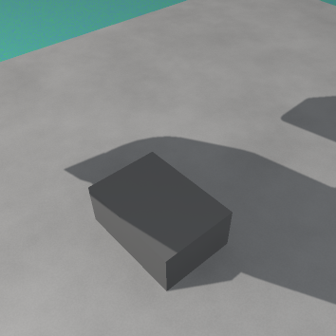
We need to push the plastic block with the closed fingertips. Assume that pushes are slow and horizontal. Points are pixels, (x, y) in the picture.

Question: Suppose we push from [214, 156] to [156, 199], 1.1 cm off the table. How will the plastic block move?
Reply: It slides, and turns counterclockwise by about 20° (seen from above).
